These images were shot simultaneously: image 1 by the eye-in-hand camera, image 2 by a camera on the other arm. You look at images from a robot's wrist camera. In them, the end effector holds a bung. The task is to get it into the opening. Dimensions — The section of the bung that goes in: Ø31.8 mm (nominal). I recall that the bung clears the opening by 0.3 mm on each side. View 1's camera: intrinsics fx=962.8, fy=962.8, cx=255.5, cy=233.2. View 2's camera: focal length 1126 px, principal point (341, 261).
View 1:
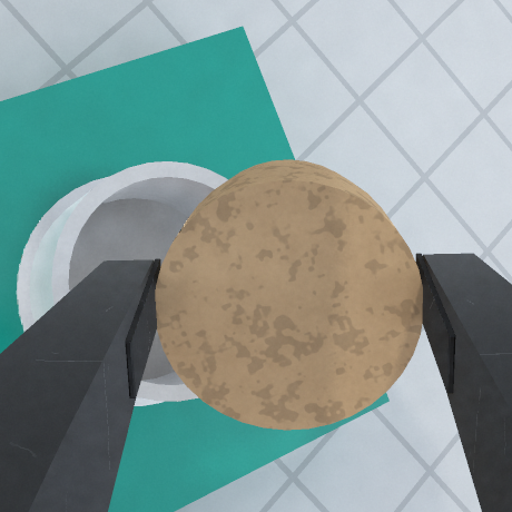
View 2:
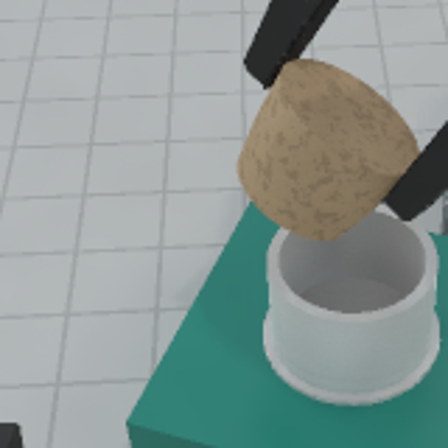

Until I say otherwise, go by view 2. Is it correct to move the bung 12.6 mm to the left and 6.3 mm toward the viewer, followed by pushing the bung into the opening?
Not yet. That move goes the wrong way. Swing the bung's back end 33° to the left and 6° toward the viewer, pivoting on its leading end. Move the bung 12.6 mm to the right and 6.3 mm toward the viewer. Then guide it straight in.
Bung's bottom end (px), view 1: (287, 250)
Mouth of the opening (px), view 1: (173, 279)
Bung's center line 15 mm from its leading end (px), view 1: (288, 287)
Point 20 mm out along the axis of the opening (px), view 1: (213, 269)
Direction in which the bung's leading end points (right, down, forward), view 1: [0.02, -0.31, 0.95]
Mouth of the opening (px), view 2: (352, 258)
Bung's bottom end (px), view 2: (293, 193)
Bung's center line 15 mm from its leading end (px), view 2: (330, 143)
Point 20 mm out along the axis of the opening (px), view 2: (353, 189)
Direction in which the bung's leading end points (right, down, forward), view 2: [-0.54, 0.66, 0.53]
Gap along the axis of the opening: 13.5 mm
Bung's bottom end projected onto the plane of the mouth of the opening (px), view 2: (294, 238)
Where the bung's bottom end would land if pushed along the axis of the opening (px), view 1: (254, 258)
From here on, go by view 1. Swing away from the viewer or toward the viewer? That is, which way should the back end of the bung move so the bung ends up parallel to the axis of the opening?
Away
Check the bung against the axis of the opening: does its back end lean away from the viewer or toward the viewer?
Toward
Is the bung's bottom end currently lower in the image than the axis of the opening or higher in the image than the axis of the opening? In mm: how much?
0.2 mm higher
